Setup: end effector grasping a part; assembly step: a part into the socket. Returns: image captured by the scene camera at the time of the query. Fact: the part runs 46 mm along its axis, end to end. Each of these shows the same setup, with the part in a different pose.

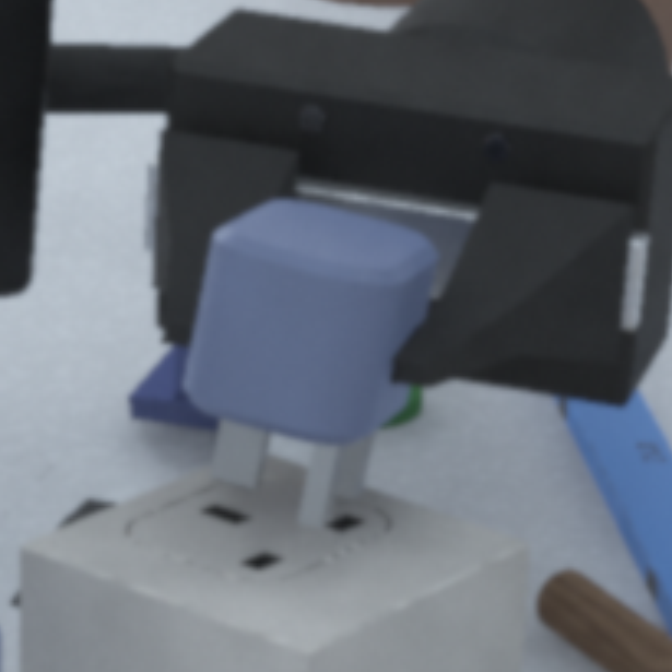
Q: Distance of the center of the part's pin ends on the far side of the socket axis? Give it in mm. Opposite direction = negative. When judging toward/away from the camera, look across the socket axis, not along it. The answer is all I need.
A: 2.0
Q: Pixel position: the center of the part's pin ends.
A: (276,495)

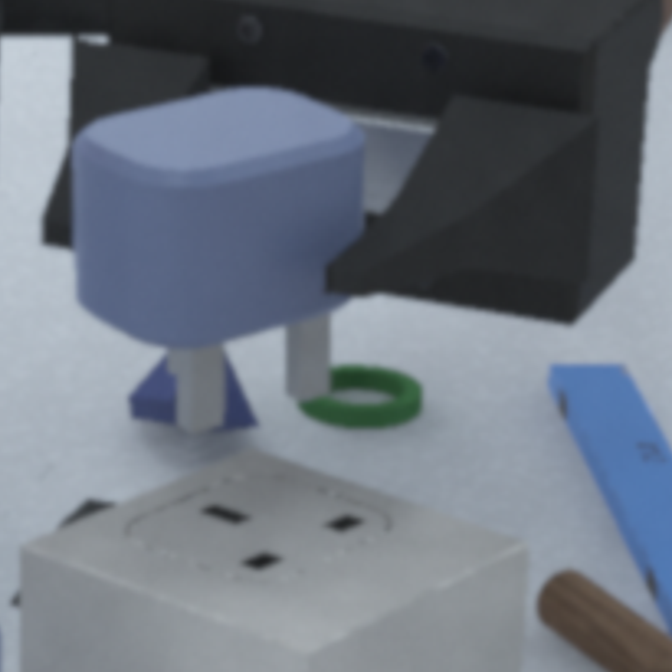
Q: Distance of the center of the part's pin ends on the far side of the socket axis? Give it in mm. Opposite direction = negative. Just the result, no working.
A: -0.5
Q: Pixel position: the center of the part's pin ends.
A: (219,392)

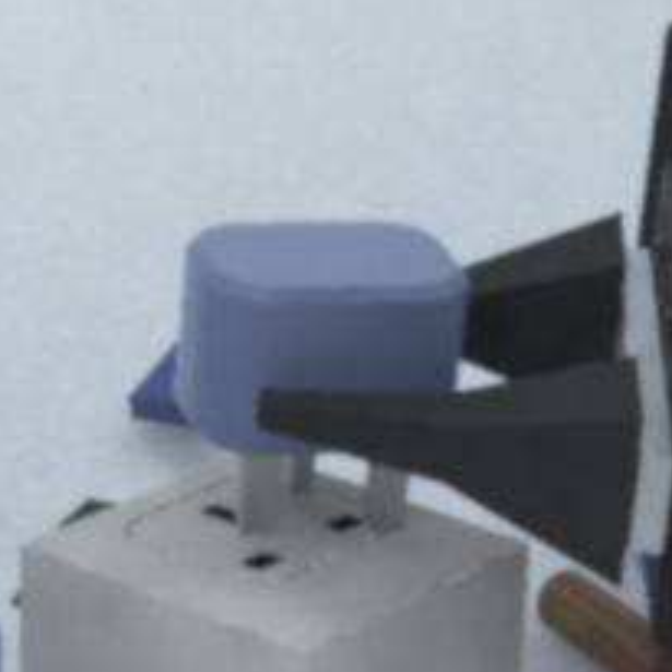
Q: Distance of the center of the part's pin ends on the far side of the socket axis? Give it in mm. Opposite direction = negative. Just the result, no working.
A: 7.8
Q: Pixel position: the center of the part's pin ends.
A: (306,504)

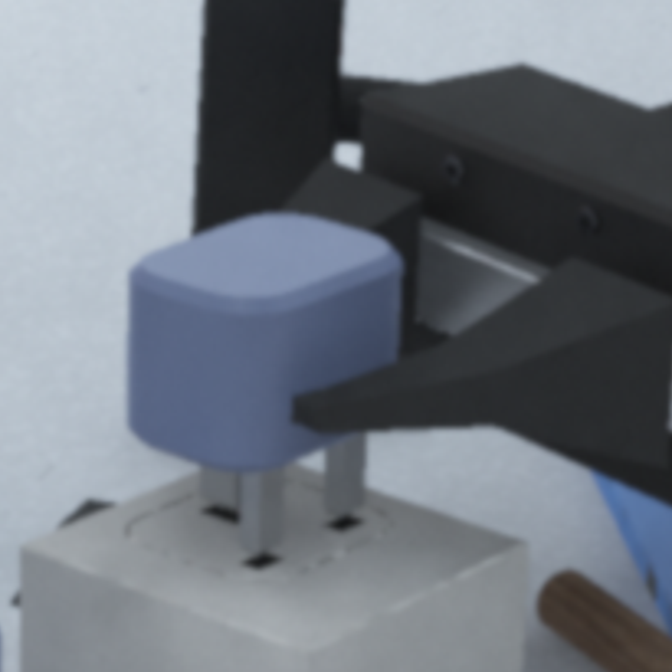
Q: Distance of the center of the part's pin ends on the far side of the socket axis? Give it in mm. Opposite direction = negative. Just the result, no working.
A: 0.2
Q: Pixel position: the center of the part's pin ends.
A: (258,513)
